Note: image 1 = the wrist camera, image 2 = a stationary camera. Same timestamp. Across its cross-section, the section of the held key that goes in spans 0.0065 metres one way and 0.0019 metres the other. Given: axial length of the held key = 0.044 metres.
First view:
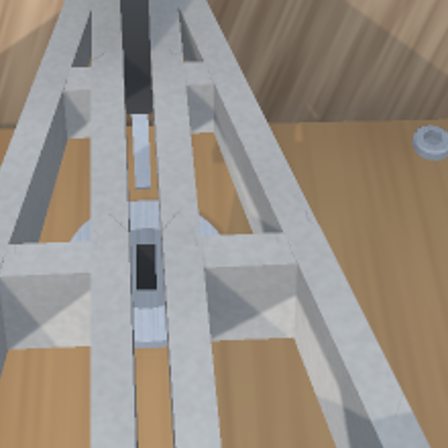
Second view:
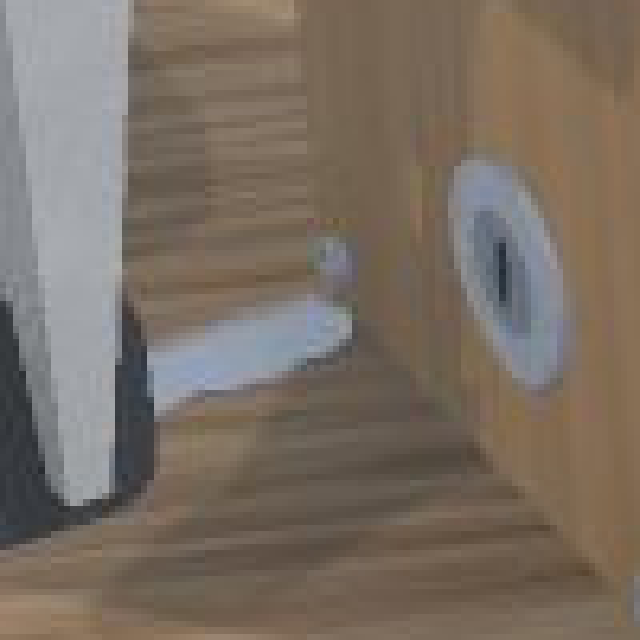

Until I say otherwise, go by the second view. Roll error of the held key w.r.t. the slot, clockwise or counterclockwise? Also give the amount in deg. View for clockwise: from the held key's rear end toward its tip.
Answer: Counterclockwise, 2 degrees
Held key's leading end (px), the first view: (143, 183)
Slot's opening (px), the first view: (146, 267)
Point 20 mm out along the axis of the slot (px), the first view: (140, 158)
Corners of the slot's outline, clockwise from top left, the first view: (136, 244), (155, 244), (156, 290), (136, 290)
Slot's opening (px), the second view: (502, 272)
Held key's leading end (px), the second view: (347, 319)
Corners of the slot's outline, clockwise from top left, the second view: (494, 233), (506, 246), (511, 311), (498, 299)
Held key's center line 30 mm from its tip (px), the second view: (44, 414)
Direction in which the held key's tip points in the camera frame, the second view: [0.86, -0.30, 0.42]
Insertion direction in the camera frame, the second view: [0.86, -0.30, 0.42]
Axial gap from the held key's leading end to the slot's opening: 15.8 mm
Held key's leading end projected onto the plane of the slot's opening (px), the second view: (502, 270)
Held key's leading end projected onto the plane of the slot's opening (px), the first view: (147, 268)
